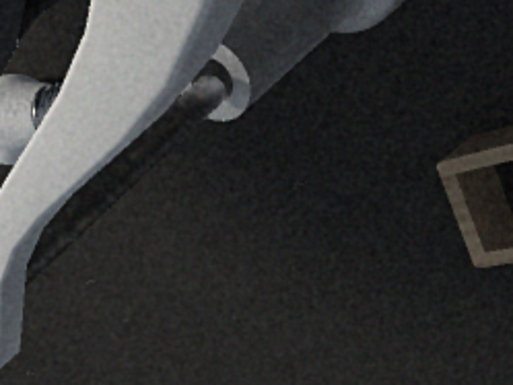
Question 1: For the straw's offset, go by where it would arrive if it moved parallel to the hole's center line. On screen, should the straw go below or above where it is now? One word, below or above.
above
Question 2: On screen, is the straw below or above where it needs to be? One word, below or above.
below
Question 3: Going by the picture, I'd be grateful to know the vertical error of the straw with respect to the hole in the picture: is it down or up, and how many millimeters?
Down, 1 mm
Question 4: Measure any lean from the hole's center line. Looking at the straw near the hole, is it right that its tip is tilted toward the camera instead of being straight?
No
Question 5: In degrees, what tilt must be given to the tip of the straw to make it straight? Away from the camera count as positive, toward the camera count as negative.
-7.7°
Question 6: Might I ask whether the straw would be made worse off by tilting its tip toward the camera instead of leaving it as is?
No
